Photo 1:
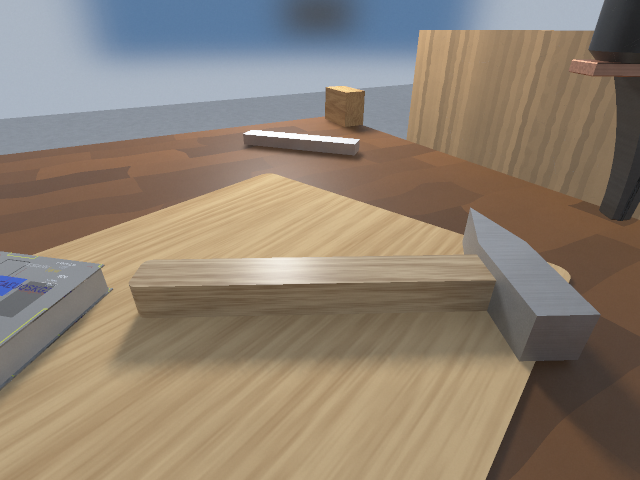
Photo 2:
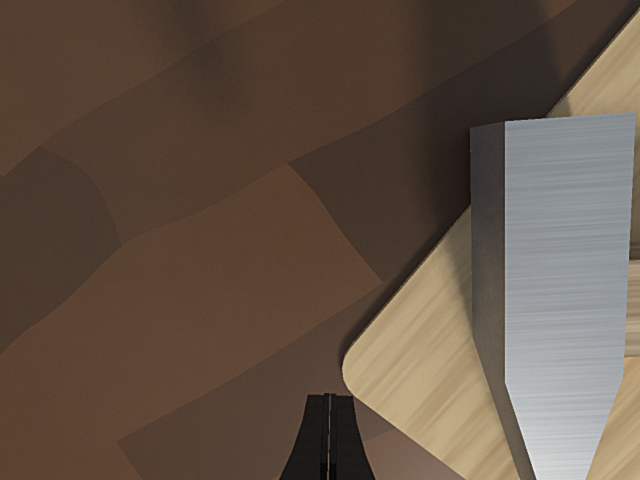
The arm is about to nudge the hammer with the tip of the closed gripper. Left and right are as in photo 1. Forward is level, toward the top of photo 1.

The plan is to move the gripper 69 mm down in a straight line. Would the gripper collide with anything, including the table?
Yes.
